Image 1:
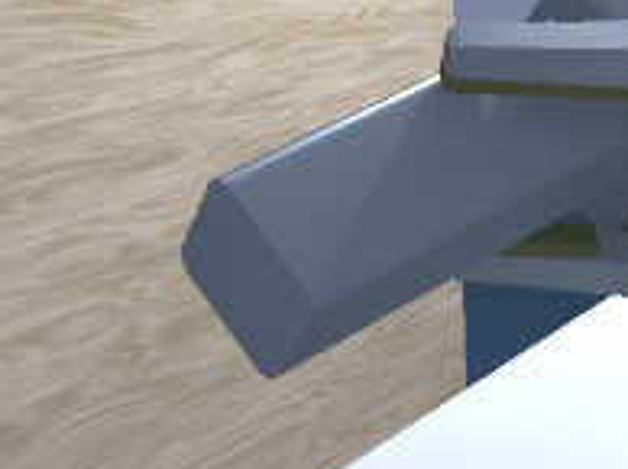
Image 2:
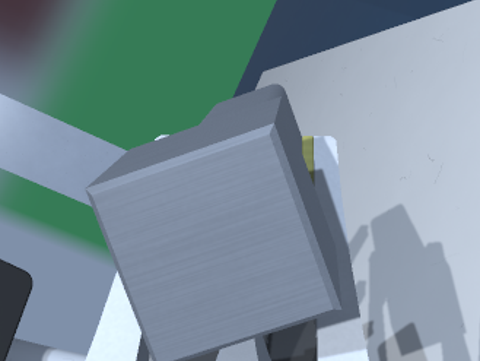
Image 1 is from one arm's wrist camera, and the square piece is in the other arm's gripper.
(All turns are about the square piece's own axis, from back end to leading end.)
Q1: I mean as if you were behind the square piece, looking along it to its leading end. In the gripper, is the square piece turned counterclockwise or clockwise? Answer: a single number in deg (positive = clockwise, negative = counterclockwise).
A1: -20
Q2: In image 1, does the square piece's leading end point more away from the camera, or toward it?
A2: toward
